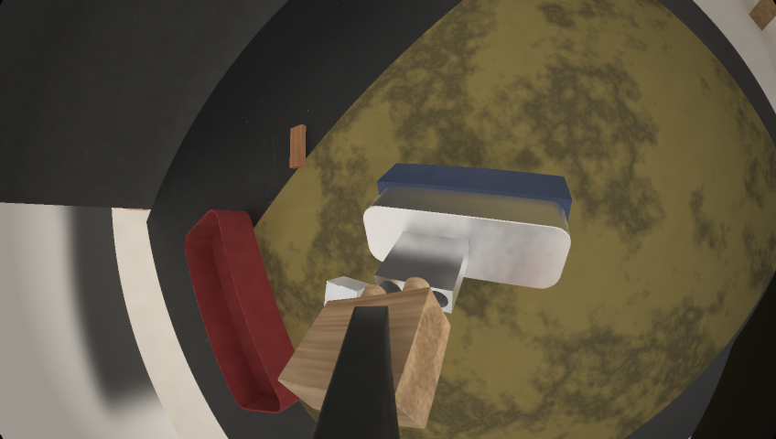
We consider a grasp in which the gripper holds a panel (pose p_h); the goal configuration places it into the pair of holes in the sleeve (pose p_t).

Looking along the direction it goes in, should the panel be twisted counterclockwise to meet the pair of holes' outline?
No.
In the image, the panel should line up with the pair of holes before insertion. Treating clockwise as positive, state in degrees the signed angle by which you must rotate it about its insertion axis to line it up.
+21.5°
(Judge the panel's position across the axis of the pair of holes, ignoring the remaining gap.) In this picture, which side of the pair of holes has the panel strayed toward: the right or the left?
It has strayed toward the left.
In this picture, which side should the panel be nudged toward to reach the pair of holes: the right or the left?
It should be nudged toward the right.
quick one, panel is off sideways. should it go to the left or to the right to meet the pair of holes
to the right
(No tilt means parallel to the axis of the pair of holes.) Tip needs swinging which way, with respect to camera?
Toward the camera.
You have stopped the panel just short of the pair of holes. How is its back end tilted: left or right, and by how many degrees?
Right, 5.0°
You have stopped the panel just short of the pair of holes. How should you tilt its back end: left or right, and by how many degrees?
Left, 5.0°
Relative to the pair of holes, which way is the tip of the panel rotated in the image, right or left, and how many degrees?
Left, 5.0 degrees
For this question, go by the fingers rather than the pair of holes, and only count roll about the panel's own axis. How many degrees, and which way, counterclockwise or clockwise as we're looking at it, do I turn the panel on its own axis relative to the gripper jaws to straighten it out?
25.4 degrees clockwise
